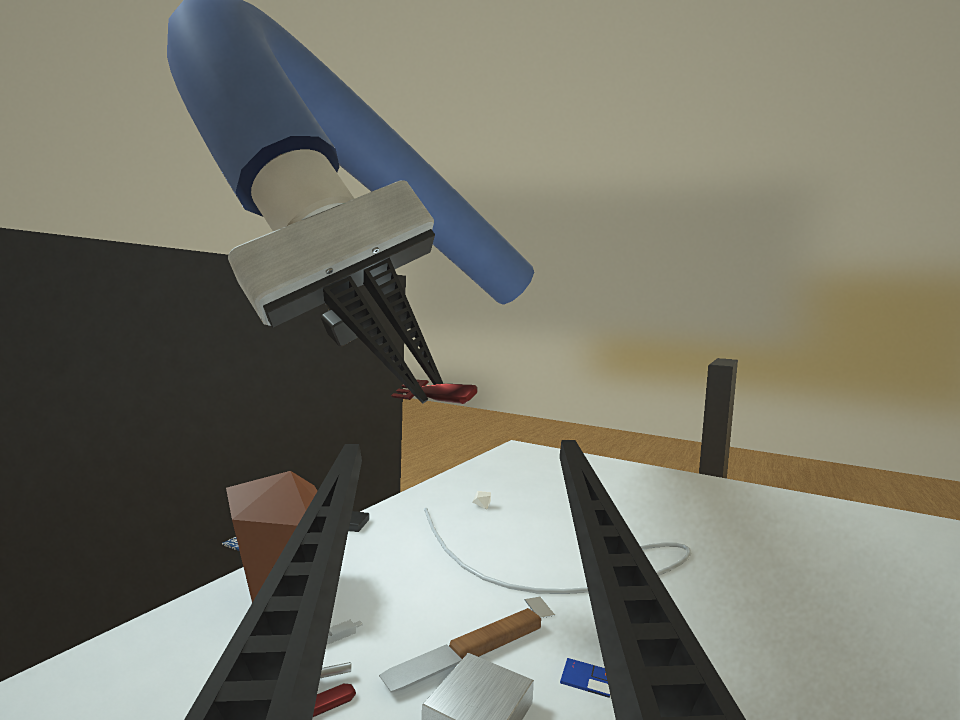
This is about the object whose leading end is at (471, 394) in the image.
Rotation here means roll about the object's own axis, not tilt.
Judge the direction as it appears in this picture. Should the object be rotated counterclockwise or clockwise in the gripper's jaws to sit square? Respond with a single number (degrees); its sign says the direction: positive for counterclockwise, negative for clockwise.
-11.7
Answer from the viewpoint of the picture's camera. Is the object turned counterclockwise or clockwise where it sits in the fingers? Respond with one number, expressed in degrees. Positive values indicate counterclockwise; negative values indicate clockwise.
11.7
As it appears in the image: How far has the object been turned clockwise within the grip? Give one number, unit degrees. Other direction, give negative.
-11.7
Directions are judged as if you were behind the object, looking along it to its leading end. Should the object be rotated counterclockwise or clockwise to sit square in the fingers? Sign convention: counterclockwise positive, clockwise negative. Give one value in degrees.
11.7
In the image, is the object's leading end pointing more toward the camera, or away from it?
Toward
